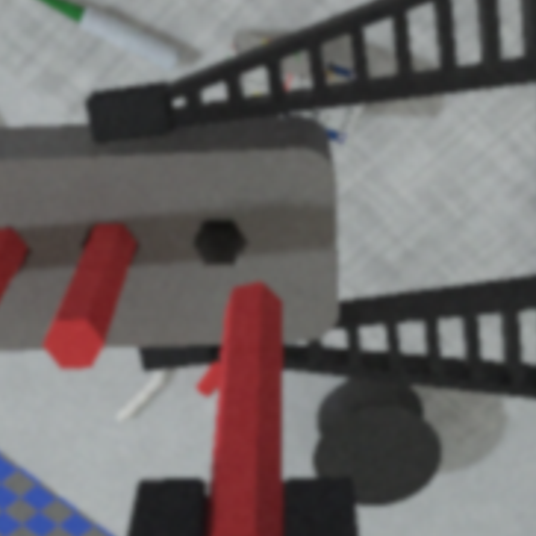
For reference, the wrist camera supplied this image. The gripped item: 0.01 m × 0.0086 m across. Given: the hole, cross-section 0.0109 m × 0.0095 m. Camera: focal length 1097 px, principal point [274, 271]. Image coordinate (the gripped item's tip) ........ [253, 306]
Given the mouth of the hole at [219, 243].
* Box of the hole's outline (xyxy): [193, 219, 246, 266]
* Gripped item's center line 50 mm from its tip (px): [245, 488]
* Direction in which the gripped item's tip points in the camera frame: [0.00, -0.44, 0.90]
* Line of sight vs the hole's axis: 22 degrees
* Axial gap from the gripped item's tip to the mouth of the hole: 28.7 mm
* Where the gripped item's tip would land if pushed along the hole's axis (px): [256, 244]
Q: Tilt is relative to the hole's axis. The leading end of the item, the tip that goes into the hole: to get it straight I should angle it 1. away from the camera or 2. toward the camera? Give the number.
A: 1
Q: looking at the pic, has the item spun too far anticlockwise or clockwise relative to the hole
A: anticlockwise
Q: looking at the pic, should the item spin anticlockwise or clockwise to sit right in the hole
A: clockwise
